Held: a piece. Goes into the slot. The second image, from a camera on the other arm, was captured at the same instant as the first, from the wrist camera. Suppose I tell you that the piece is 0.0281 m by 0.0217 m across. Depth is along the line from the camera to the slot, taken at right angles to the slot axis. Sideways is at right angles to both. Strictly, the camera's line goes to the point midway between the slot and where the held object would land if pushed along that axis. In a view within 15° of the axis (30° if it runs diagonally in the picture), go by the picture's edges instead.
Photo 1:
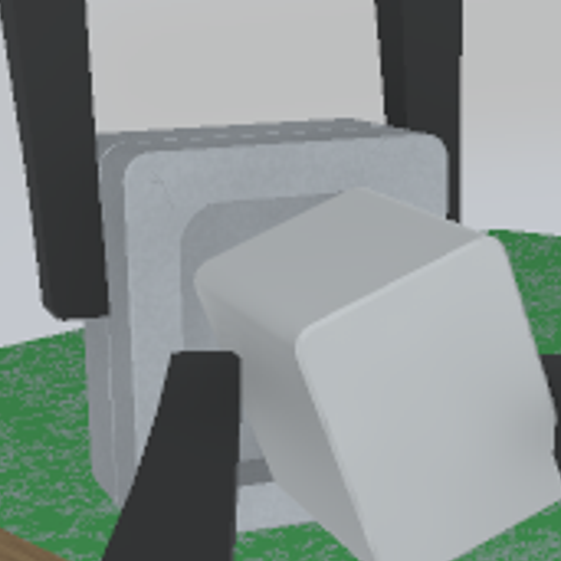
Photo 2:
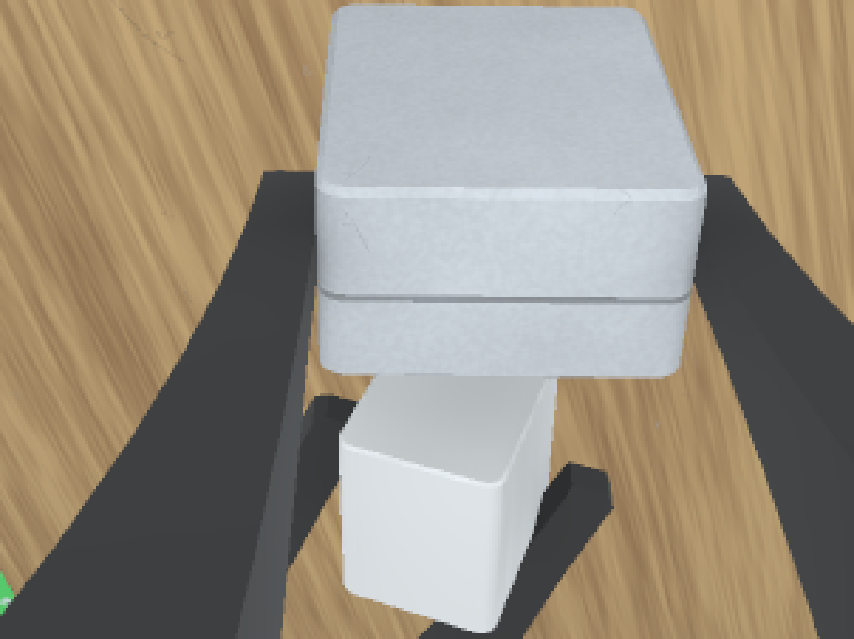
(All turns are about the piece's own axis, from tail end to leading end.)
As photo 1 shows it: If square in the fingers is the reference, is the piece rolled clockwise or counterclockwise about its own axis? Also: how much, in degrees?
counterclockwise, 22°
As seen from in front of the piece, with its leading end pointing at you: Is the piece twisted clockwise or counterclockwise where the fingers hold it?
clockwise
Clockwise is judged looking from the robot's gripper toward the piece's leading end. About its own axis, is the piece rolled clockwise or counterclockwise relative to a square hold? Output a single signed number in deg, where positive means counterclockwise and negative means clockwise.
22
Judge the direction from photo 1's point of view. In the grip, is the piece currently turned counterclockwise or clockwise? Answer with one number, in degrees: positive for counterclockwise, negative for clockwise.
22
